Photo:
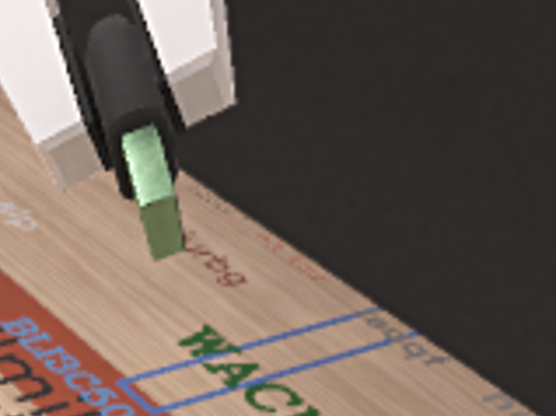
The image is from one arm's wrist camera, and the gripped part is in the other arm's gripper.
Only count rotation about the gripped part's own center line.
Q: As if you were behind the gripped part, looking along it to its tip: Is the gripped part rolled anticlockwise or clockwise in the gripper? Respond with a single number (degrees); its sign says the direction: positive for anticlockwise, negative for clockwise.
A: 7.4
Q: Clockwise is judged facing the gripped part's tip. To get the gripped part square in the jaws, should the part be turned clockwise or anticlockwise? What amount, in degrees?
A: 7.4° anticlockwise
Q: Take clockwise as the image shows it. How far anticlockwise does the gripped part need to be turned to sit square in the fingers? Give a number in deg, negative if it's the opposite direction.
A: 7.4
